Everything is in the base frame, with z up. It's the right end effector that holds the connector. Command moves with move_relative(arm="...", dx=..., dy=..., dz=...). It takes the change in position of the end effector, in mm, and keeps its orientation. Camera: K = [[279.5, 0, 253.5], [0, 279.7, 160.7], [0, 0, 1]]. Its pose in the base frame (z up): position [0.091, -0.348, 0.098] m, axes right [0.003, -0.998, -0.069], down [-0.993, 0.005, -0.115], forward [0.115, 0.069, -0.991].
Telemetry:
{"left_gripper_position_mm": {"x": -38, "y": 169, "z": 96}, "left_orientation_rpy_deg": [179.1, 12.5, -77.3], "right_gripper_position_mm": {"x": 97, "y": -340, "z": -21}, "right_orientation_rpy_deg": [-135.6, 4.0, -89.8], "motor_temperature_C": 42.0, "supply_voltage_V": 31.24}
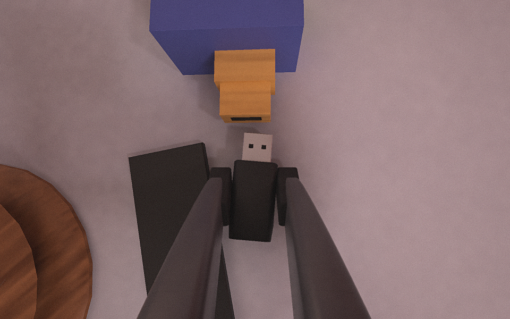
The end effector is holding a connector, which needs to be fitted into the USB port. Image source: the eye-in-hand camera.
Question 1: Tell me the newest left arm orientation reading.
[179.1, 12.5, -77.3]

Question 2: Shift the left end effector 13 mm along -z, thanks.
move_relative(arm="left", dx=0, dy=0, dz=-13)
